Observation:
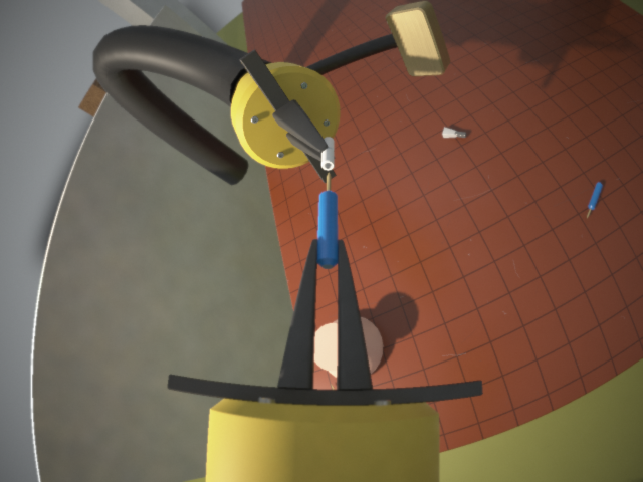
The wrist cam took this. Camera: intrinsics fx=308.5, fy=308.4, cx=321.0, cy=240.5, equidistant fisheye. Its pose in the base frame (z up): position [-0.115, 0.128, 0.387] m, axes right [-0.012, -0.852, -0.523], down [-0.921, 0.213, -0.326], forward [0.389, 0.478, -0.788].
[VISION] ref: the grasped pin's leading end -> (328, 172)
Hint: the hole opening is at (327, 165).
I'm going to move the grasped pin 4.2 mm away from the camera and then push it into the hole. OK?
Not yet. That move goes the wrong way. Tilt the grasped pin's tail end 8 deg towards the camera, pivoting on its tip. Shift the grasped pin 4.2 mm towards the camera. Then guide it straight in.
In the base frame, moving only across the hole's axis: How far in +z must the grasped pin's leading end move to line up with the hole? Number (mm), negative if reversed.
3.7
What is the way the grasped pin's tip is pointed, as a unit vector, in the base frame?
[0.99, 0.04, -0.14]
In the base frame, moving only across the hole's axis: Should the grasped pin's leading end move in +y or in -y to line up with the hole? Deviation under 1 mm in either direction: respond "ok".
-y
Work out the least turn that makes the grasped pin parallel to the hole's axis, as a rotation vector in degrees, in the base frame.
[0, 7, 4]
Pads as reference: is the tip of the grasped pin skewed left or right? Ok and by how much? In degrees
0 deg
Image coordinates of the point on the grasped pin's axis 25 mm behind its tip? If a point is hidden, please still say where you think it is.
(328, 211)
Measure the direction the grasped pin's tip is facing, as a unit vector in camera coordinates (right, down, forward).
[0.02, -0.86, 0.51]
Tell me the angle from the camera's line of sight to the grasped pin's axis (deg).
46
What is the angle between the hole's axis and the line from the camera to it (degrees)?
37
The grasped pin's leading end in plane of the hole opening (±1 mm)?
Yes
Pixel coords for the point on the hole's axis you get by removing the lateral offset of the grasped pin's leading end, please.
(327, 165)
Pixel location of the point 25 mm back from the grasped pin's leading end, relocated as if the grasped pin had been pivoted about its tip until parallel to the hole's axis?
(328, 206)
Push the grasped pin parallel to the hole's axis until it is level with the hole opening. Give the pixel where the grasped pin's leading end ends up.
(328, 172)
